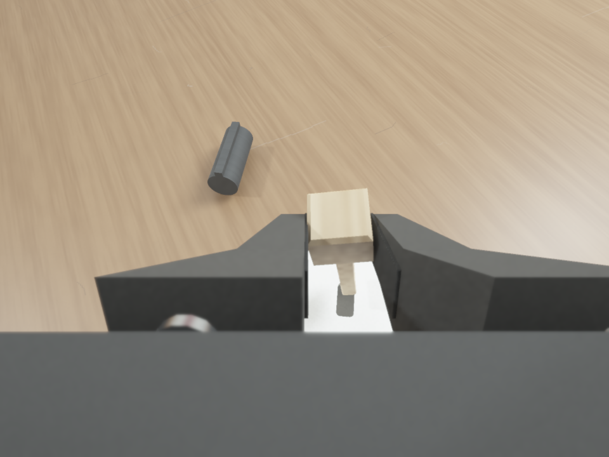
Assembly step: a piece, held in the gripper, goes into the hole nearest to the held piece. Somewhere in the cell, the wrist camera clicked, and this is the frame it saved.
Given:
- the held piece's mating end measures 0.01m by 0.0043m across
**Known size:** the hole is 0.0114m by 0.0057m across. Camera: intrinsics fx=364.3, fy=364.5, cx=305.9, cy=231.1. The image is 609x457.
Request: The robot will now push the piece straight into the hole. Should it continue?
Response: Not yet. Tilt the piece's rear end 8 degrees right, pivoting on its lower end. Twist it 6 degrees clockwise, as seen from its rear end. Move the piece 3.0 mm towards the camera. Then push it straight in.
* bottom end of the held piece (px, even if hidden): (348, 280)
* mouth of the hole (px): (345, 299)
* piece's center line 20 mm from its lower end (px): (343, 249)
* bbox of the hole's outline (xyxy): [335, 282, 355, 317]
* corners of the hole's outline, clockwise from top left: (337, 282), (355, 283), (353, 317), (335, 315)
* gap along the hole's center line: 8.8 mm
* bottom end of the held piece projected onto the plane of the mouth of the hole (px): (346, 290)
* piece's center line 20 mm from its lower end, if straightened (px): (354, 248)
